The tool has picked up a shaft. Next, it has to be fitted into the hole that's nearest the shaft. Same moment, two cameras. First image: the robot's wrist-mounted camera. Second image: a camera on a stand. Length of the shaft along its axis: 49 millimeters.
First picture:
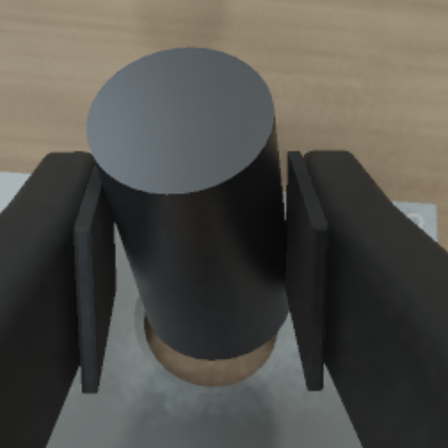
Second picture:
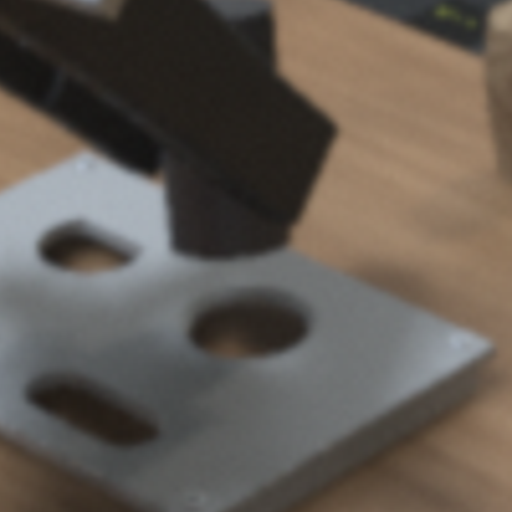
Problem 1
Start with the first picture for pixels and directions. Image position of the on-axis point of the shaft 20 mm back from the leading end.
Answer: x=204, y=232
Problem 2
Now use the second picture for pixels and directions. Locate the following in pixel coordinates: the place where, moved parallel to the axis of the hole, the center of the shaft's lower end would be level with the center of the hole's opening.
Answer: x=235, y=327
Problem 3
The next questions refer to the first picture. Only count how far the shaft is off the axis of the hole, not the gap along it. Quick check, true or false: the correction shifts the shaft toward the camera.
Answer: False
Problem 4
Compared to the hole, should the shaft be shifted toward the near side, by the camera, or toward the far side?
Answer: Toward the far side, 3.4 mm.
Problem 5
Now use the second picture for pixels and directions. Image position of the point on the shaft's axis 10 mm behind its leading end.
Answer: x=226, y=196
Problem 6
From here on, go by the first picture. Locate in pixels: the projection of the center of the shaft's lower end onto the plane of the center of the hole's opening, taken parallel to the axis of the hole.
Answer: x=210, y=335
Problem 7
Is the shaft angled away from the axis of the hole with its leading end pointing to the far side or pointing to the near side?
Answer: Near side
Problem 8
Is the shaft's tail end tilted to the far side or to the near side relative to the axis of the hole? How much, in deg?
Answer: 6° to the far side
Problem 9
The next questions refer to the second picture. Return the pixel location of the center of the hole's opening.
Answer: x=247, y=321
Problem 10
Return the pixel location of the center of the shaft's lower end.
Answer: x=231, y=242
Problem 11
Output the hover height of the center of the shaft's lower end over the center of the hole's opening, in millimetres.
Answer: 21.0
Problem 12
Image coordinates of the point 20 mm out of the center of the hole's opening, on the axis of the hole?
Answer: x=243, y=240
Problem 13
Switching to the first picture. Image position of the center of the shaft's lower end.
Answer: x=218, y=294
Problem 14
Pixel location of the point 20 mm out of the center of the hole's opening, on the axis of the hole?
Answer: x=220, y=279
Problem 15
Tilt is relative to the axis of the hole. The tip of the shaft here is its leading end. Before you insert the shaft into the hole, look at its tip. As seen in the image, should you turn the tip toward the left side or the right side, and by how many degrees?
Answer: The left side, 12 degrees
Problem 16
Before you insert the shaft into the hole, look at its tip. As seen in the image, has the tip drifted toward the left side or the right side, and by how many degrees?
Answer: The right side, 12 degrees
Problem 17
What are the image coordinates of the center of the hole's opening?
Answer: x=212, y=319
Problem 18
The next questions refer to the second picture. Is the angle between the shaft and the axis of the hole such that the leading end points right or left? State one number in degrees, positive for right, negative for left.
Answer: 3
